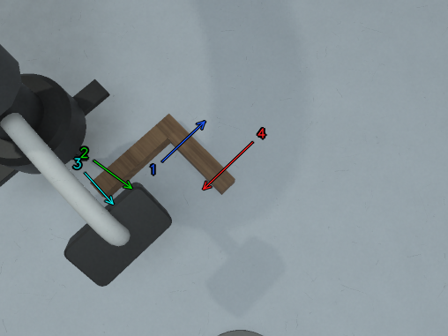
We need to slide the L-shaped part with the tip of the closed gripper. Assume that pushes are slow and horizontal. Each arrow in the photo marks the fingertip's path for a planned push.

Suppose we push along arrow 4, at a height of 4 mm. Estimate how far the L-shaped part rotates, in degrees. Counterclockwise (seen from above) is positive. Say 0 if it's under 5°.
-23
